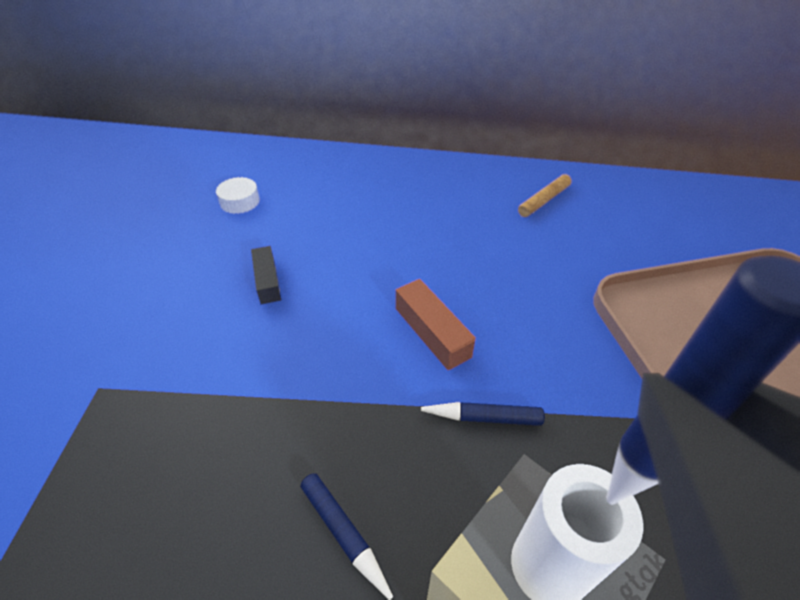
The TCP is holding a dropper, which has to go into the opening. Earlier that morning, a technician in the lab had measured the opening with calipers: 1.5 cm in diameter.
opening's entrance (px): (591, 510)
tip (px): (610, 499)
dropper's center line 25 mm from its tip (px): (650, 450)
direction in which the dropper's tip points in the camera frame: [0.00, 0.68, 0.73]
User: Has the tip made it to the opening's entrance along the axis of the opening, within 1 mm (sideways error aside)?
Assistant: no
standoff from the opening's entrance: 0.94 cm
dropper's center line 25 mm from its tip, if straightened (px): (650, 450)
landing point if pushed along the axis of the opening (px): (599, 514)
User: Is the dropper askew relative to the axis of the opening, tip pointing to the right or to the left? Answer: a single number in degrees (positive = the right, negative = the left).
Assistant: 0
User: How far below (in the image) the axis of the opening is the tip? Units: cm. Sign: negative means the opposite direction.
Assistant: 0.08
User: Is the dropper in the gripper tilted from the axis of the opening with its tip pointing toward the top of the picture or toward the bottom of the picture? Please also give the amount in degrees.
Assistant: 0°
